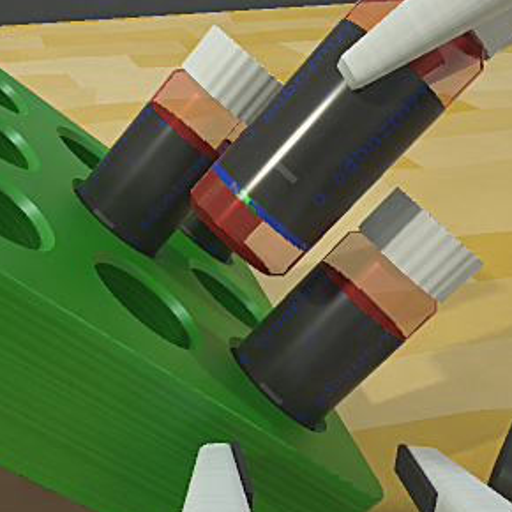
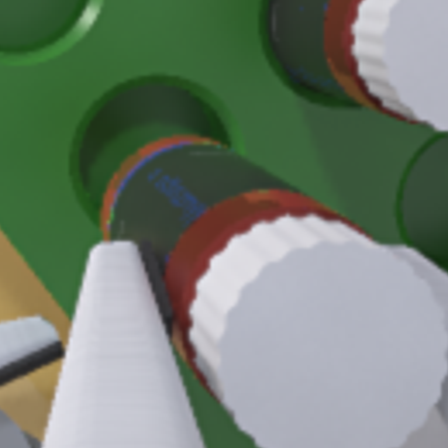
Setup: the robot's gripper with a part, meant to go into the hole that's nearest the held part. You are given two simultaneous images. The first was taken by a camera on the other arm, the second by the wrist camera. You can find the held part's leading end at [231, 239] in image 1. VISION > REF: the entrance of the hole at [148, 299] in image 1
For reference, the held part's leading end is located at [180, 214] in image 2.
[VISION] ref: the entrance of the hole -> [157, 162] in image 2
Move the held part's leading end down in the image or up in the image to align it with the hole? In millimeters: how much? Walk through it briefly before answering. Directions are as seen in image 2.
Leading end at [180, 214], hole at [157, 162]
Gap along the axis ≈ 22.1 mm
Pushed straight in, it lands at [156, 188]
Its miss has a component of 25.7 px down in the image
Scale that way ≈ 5.51 px/mm
Offset = 25.7 / 5.51 = 4.7 mm
Final answer: Up, 4.7 mm
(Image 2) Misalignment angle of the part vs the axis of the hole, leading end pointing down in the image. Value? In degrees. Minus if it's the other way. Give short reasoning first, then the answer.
Leading end at [180, 214]
50 mm back along its center line: [278, 304]
If it were straight, that would be at [263, 304]
The difference has a component of 0.7 px down in the image
At about 8.04 px/mm, that's 0.7 / 8.04 = 0.1 mm
Its back end leans asin(0.1 / 50) = 0° that way
Final answer: 0
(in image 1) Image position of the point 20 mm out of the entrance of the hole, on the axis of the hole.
[209, 231]
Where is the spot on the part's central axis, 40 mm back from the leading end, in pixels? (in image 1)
[372, 87]
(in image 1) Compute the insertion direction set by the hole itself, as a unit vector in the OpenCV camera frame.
[-0.62, 0.70, 0.35]
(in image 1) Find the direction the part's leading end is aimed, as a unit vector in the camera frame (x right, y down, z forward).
[-0.64, 0.71, 0.31]
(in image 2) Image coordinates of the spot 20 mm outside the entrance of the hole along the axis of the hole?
[179, 183]
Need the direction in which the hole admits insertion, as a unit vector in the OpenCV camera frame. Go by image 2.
[0.00, -0.10, 0.99]
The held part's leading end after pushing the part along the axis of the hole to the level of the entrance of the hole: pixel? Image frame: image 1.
[163, 313]
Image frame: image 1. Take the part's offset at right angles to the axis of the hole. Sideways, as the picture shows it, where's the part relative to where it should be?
Too far right
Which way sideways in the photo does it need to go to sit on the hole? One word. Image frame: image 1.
left
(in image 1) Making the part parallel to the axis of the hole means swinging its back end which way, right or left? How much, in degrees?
0°
